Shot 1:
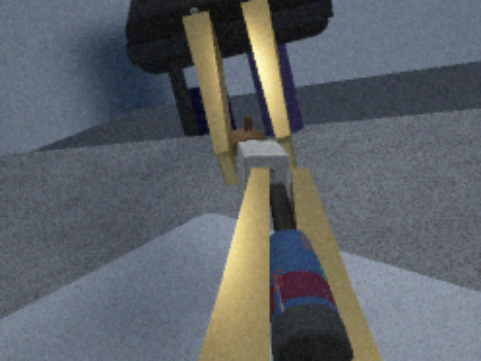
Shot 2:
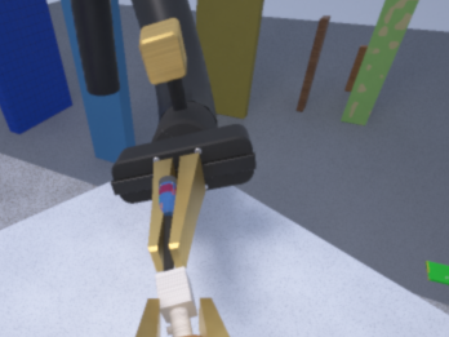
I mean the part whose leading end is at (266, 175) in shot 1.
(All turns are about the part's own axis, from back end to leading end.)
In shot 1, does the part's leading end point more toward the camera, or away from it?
Toward
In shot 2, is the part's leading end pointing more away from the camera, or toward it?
Away
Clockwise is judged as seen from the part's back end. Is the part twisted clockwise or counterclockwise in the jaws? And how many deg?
Counterclockwise, 15°
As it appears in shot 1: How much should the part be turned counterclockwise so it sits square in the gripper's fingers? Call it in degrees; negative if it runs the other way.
15
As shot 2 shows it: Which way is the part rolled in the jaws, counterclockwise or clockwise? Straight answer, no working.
Counterclockwise
